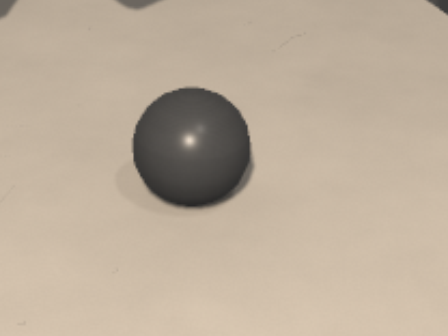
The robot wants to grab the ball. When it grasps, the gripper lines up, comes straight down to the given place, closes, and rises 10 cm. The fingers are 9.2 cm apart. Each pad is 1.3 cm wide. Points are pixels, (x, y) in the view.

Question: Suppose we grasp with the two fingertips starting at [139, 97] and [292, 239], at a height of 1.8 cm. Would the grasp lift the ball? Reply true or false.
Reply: true
